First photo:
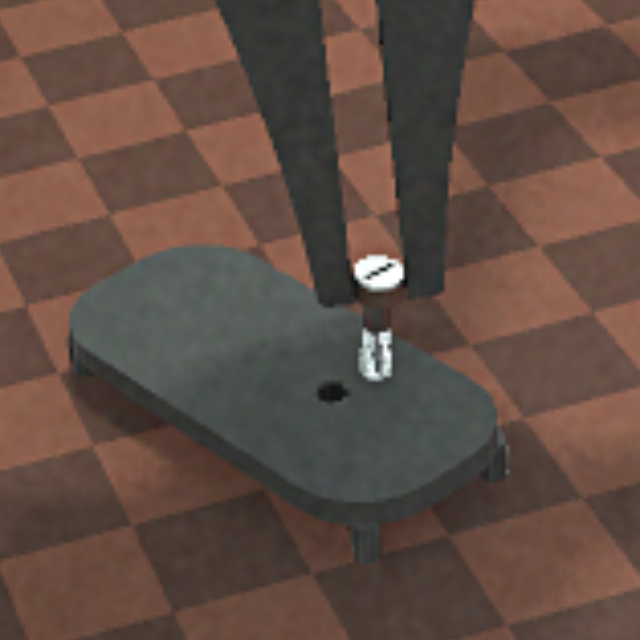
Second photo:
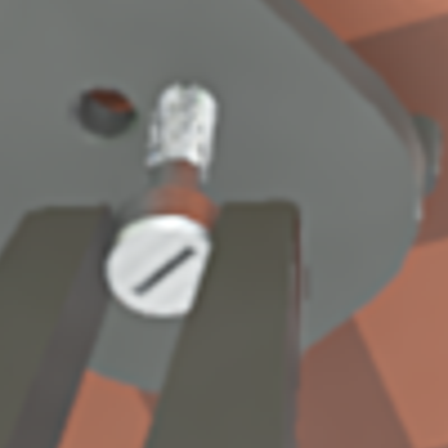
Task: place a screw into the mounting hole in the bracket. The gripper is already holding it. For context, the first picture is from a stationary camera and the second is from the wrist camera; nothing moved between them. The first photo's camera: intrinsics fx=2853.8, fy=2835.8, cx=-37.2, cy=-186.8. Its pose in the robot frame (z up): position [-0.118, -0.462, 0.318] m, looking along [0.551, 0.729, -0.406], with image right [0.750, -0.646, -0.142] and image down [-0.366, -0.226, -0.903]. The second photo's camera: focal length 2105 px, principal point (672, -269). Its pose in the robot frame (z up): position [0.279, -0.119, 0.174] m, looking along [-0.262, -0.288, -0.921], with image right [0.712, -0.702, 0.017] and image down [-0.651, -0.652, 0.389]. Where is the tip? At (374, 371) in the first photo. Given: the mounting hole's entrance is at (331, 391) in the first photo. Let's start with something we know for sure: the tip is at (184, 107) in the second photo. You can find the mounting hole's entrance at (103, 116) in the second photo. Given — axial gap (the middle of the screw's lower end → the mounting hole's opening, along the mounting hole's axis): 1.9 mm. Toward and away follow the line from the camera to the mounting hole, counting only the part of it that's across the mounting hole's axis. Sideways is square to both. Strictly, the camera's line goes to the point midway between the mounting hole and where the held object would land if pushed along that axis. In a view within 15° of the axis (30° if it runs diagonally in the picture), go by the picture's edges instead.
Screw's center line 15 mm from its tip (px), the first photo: (377, 303)
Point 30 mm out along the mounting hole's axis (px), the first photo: (316, 249)
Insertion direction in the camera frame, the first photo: [0.14, 0.90, 0.41]
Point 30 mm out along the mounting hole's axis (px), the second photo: (13, 333)
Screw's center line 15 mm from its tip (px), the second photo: (171, 215)
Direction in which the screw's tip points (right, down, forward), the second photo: [-0.13, -0.43, 0.89]
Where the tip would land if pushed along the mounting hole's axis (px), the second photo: (188, 95)
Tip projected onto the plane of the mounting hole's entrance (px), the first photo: (375, 380)
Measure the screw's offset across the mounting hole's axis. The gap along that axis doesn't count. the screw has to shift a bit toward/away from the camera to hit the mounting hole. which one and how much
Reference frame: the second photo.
away, 4.9 mm
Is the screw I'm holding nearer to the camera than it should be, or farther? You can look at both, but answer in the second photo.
It's nearer than it should be.
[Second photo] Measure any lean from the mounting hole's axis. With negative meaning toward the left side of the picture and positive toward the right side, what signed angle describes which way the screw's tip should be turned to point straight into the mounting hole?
+7°
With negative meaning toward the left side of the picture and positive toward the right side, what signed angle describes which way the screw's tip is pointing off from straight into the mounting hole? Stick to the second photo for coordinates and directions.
-7°
